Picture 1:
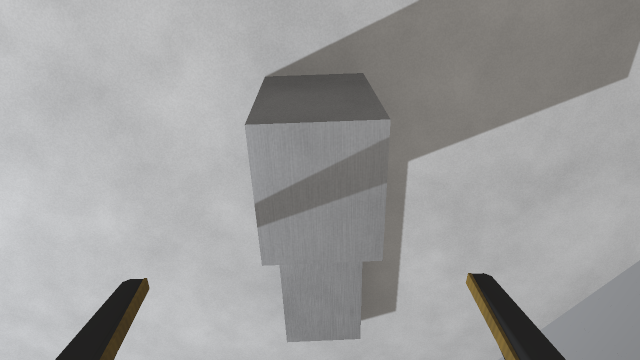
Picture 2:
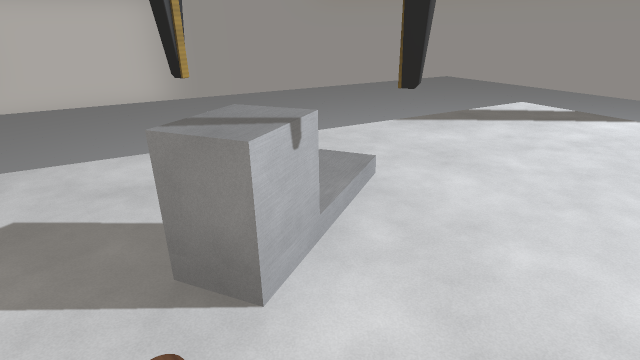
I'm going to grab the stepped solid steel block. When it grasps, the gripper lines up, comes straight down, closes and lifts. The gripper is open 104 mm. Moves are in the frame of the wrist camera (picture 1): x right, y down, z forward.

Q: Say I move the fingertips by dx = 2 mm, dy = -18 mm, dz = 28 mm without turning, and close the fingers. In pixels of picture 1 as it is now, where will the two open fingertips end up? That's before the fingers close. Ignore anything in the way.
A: (184, 217) and (445, 214)

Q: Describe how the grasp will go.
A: It's held firmly, and lifts cleanly.

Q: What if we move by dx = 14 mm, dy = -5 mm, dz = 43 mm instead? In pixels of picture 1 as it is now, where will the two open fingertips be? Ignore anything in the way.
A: (223, 245) and (461, 241)

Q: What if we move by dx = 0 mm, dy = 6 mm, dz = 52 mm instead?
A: (198, 265) and (424, 262)

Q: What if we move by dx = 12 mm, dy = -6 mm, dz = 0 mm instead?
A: (186, 263) and (503, 258)

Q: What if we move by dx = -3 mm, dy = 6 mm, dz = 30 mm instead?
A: (175, 278) and (432, 274)

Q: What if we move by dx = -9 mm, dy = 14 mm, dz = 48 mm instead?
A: (174, 285) and (406, 281)

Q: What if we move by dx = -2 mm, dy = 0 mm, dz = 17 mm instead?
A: (163, 270) and (443, 266)

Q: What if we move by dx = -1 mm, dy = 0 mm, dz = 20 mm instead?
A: (169, 268) and (443, 264)
